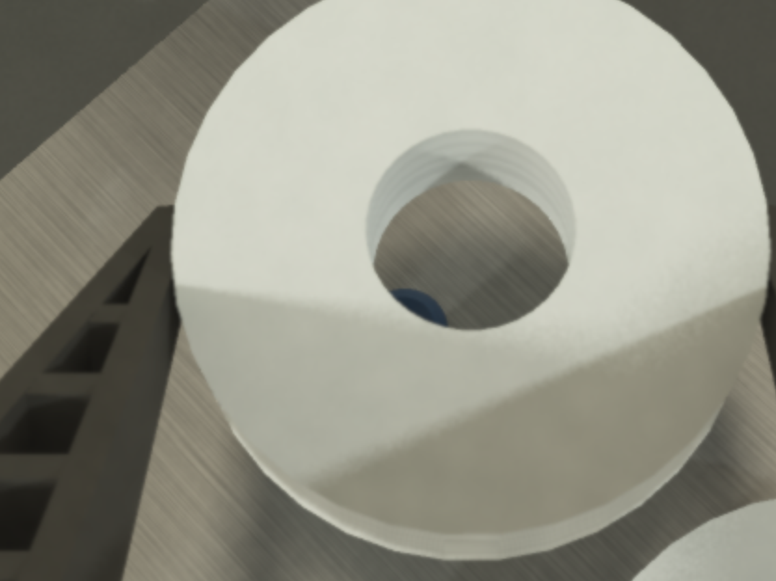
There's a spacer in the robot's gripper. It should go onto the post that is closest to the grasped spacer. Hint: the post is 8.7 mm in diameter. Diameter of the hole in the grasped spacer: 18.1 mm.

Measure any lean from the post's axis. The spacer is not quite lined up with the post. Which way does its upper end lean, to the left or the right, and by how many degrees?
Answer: To the right, 2.0°
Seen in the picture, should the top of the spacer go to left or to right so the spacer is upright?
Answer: left
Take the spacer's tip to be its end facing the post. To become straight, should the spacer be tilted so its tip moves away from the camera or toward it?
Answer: It should be tilted so its tip moves toward the camera.
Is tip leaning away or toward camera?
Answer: away
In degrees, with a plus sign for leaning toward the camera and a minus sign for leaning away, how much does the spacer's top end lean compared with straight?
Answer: +1.5°
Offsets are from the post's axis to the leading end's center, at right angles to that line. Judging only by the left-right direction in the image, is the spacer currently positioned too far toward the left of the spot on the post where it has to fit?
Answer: No
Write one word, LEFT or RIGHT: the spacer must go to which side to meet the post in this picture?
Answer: LEFT
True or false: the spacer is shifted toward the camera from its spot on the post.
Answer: False
